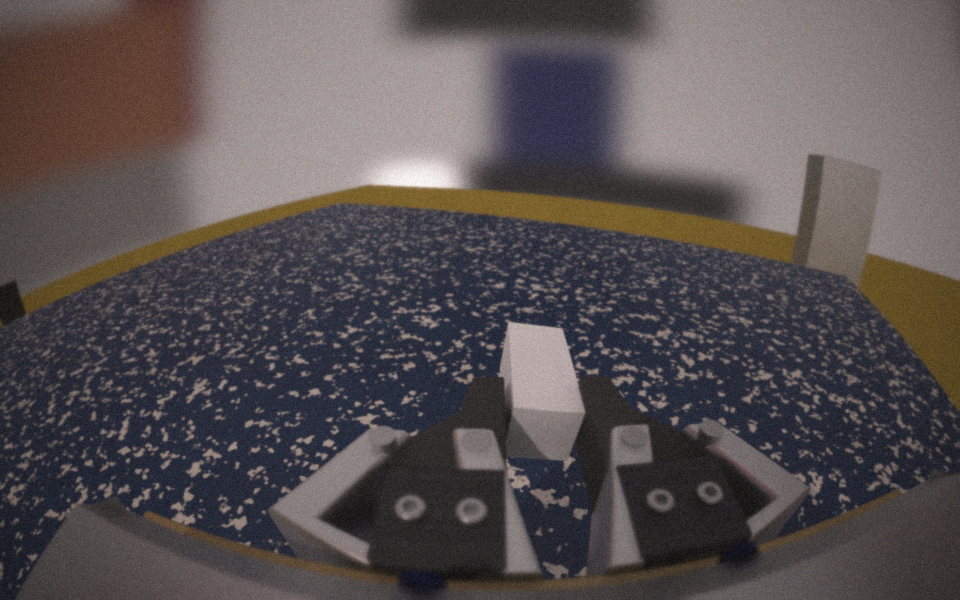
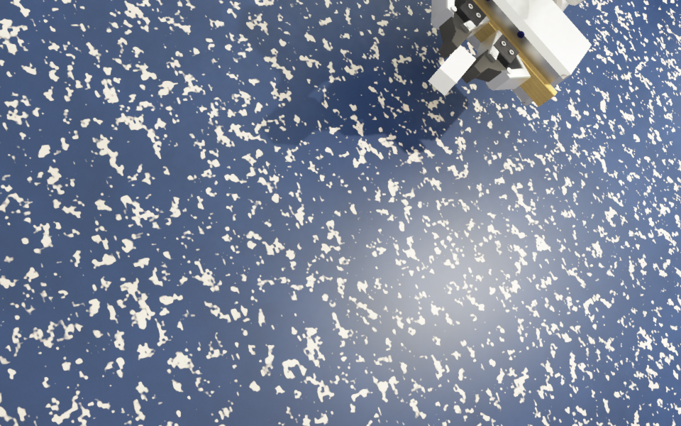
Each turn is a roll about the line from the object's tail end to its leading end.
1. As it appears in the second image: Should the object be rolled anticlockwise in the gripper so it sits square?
no

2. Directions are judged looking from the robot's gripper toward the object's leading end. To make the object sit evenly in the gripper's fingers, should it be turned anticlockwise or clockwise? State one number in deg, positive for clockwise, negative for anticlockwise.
-7

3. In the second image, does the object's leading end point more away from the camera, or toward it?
toward

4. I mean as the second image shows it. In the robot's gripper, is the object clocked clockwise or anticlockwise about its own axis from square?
anticlockwise
